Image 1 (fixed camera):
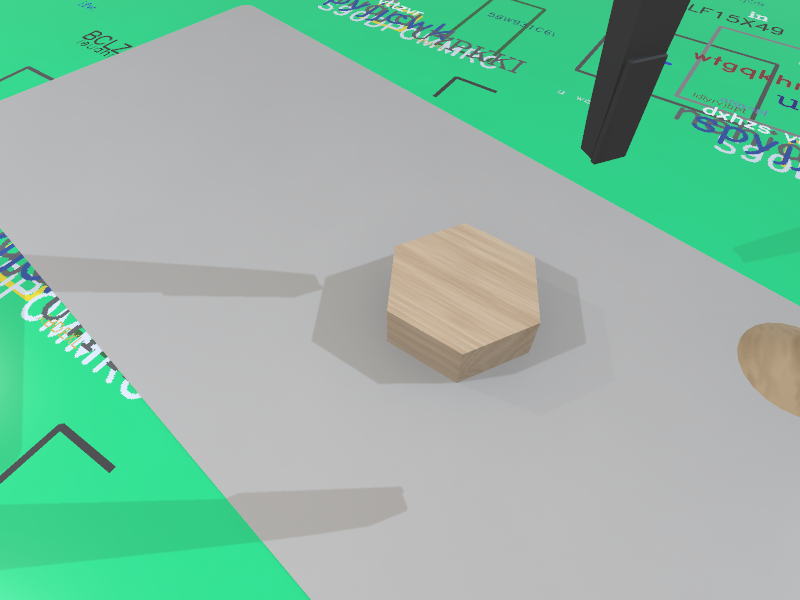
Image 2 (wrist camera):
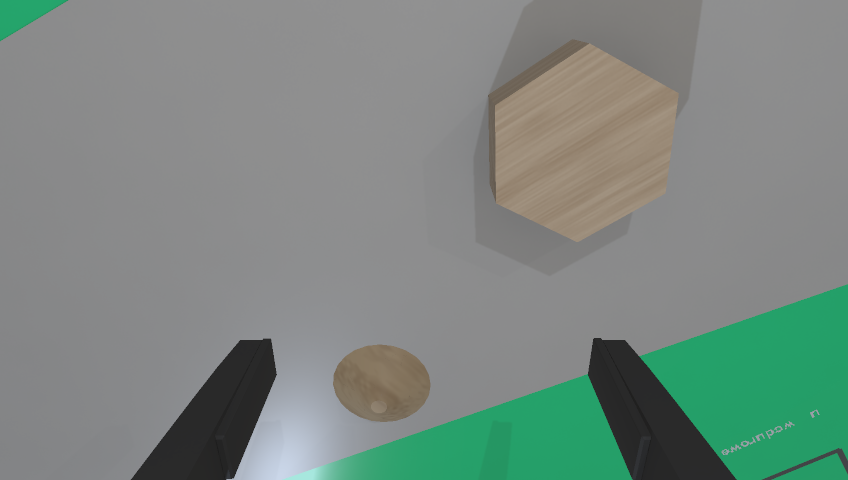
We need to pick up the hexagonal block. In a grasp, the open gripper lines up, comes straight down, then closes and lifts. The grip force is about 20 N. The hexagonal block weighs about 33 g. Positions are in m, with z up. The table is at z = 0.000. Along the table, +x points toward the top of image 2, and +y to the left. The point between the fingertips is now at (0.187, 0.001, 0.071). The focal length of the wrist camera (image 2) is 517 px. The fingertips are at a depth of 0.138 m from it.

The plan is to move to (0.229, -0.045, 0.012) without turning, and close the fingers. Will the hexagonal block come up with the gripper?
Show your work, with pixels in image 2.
Open fingertips: (442, 145) and (693, 144)
Their height above the table: 0.012 m
Way in: clear.
The fingers overlap it by 0.009 m from their tips.
Width at the pads: 0.056 m
Once gripped, the pads press on it head-on.
Weight: about 33 g
Center of mass: (574, 143), 0.001 m horizontally from the middle of where it's gripped
The pads can hold that.
Answer: Yes.

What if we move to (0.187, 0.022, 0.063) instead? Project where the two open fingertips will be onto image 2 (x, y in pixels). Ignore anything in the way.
(209, 337) and (506, 337)

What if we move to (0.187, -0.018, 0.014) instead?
(367, 260) and (596, 259)
